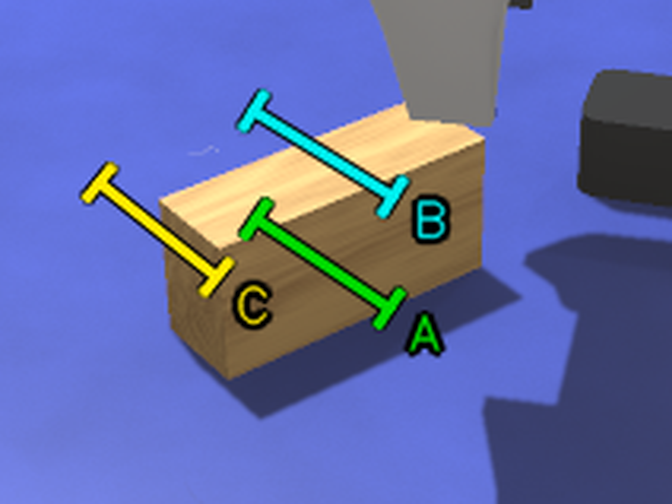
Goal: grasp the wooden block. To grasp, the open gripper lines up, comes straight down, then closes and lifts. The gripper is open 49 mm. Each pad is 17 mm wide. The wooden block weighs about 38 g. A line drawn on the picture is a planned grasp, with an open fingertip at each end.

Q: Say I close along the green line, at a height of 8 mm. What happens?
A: It's held firmly, and lifts cleanly.
